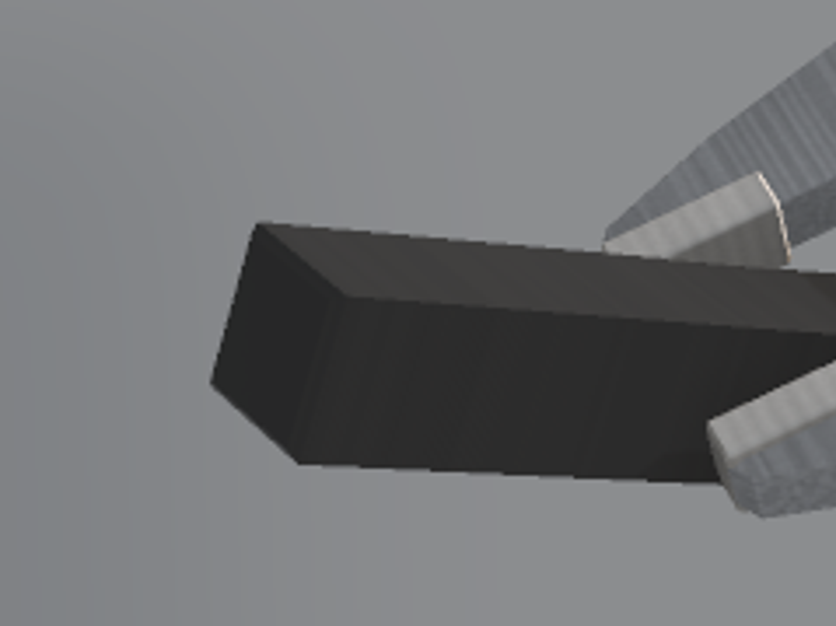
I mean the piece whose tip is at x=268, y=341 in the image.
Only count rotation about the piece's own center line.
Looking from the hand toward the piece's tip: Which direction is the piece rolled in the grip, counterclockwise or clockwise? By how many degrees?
clockwise, 19.5 deg

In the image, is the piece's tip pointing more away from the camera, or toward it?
toward

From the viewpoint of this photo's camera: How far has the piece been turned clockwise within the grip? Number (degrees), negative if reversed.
-19.5
